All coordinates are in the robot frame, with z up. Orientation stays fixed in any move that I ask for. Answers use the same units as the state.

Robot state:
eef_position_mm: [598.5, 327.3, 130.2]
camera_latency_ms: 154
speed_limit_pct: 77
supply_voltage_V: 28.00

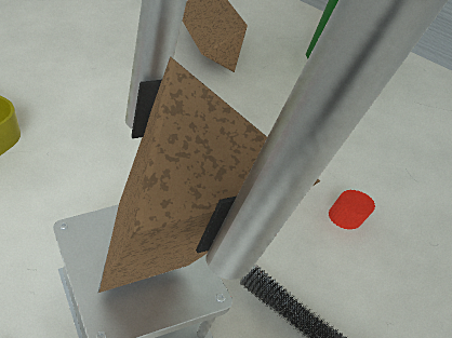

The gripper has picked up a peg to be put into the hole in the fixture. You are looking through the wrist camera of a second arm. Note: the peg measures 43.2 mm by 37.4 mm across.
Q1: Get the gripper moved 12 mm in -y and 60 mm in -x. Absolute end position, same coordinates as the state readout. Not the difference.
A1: [538.5, 315.3, 130.2]
